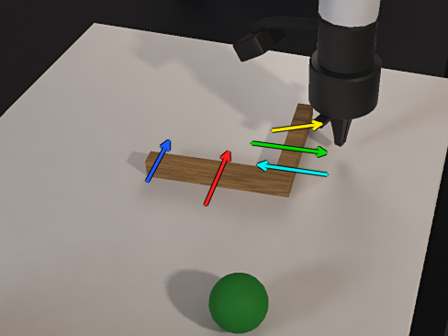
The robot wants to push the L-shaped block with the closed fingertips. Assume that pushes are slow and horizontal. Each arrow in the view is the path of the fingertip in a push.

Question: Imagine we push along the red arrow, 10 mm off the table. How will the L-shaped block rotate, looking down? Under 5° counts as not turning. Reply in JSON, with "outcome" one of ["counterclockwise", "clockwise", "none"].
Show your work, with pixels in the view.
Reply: The push goes from (205, 204) to (228, 152).
In the view, it goes mostly up.
The center of mass is at (252, 159).
The push's line passes left of the center of mass.
Pushing up, left of the center of mass, turns it clockwise.
Answer: {"outcome": "clockwise"}
